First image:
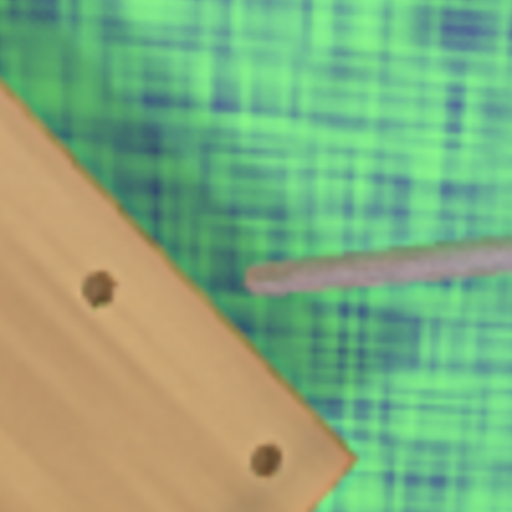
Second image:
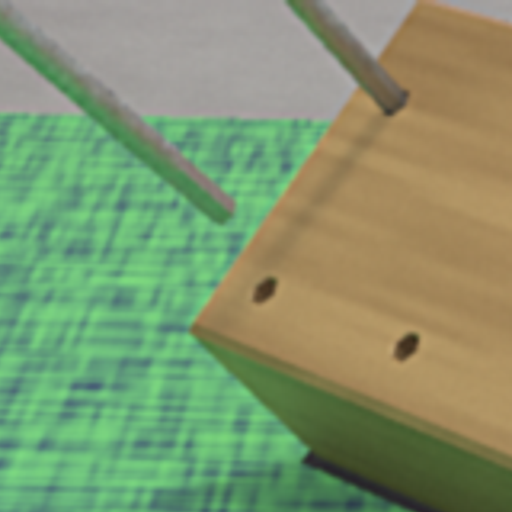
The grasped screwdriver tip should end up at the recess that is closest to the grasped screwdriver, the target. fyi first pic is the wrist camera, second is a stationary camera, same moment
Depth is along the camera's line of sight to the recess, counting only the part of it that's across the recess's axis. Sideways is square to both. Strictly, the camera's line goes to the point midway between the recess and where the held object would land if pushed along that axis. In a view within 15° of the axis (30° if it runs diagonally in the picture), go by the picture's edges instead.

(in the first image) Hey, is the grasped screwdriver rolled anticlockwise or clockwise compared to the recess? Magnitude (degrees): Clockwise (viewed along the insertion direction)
Unclear from this view: probably between 23 degrees clockwise and 8 degrees anticlockwise. I'd look again from closer, or from another side.
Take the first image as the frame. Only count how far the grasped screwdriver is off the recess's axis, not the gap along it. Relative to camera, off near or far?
Far
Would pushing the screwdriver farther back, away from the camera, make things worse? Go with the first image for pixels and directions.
Yes
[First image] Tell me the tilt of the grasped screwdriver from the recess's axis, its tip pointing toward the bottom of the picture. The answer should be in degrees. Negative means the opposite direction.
6
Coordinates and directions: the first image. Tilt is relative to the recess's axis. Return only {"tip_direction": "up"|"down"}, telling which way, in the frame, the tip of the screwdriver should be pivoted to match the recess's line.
{"tip_direction": "up"}
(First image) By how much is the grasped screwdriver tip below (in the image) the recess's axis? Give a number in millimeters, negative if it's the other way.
-2.9
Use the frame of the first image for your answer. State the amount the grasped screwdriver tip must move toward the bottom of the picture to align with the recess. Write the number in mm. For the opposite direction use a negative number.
2.9
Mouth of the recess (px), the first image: (100, 288)
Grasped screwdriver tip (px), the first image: (258, 278)
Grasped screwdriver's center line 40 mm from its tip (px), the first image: (474, 257)
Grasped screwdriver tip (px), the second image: (225, 212)
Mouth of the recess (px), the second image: (404, 346)
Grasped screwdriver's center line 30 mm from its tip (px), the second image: (51, 61)
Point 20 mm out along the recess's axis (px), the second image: (305, 243)
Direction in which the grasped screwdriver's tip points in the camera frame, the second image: [0.57, 0.33, 0.75]
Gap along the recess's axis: 31.1 mm
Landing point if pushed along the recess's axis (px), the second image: (384, 373)
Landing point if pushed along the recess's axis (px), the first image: (128, 264)
